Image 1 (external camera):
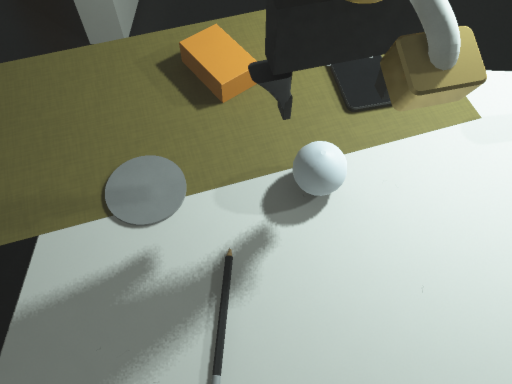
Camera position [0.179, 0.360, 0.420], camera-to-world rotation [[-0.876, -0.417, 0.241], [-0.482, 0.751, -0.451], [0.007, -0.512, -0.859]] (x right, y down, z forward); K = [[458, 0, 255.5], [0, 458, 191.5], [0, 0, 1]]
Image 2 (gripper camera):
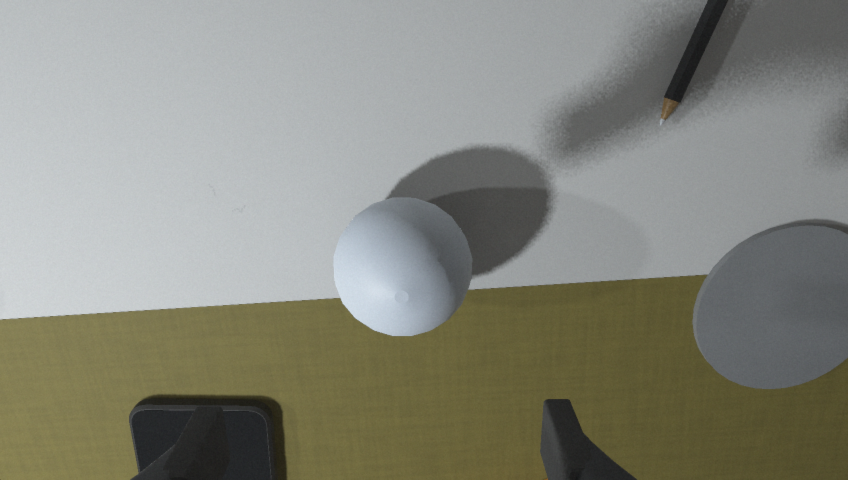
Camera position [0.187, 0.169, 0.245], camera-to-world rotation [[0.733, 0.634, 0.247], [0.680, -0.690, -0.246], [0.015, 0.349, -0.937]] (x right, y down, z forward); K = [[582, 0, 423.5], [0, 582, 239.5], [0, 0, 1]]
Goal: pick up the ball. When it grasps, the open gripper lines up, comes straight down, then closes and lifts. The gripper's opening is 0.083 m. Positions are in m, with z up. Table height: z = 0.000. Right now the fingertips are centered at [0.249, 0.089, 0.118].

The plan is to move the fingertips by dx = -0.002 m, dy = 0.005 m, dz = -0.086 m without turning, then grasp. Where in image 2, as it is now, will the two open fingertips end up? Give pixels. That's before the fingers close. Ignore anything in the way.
[296, 281] and [503, 277]

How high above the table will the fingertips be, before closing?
0.032 m

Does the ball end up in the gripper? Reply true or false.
true

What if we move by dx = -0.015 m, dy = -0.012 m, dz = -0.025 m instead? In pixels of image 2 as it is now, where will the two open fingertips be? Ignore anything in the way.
[187, 377] and [461, 371]

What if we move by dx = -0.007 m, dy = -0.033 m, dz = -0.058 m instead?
[206, 371] and [431, 367]

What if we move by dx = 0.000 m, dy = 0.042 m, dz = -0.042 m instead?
[348, 262] and [612, 257]

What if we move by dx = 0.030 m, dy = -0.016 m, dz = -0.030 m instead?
[298, 451] and [548, 445]

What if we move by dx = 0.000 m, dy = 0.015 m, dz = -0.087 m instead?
[315, 266] and [523, 262]

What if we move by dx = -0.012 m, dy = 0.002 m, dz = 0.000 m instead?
[193, 404] and [514, 397]

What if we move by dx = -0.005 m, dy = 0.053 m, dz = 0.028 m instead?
[326, 346] and [751, 338]
